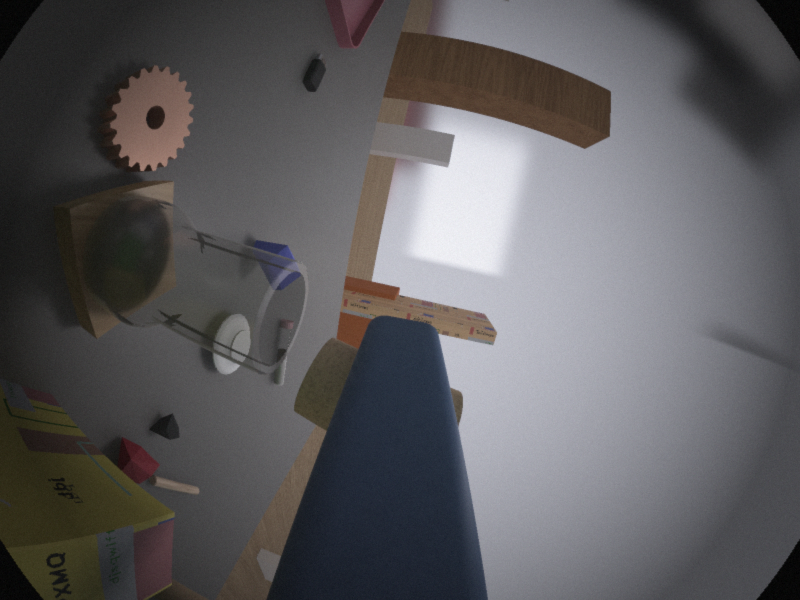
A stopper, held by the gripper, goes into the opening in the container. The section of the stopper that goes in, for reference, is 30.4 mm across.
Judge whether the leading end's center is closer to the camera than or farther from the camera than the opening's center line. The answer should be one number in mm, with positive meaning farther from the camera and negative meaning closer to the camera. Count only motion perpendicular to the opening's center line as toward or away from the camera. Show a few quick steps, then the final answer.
Leading end at (315, 375), opening at (284, 319)
Gap along the axis ≈ 13.3 mm
Pushed straight in, it lands at (279, 361)
Its miss has a component of 9.8 px farther from the camera
Scale that way ≈ 1.04 px/mm
Offset = 9.8 / 1.04 = 9.4 mm
So: 9.4
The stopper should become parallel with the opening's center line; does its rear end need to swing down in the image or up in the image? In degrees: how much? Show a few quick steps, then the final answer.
Leading end at (315, 375)
10 mm back along its center line: (341, 389)
If it were straight, that would be at (343, 385)
The difference has a component of 4.3 px down in the image
At about 2.99 px/mm, that's 4.3 / 2.99 = 1.4 mm
Its rear end leans asin(1.4 / 10) = 8° that way, so its leading end points up in the image
So: Up, 8 degrees
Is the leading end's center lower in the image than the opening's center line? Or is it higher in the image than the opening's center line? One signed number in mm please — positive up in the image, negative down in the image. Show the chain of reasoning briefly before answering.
Leading end at (315, 375), opening at (284, 319)
Gap along the axis ≈ 13.3 mm
Pushed straight in, it lands at (279, 361)
Its miss has a component of 40.9 px down in the image
Scale that way ≈ 3.04 px/mm
Offset = 40.9 / 3.04 = 13.5 mm
So: -13.5
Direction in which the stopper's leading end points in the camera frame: [-0.90, -0.43, 0.03]
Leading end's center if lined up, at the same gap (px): (322, 333)
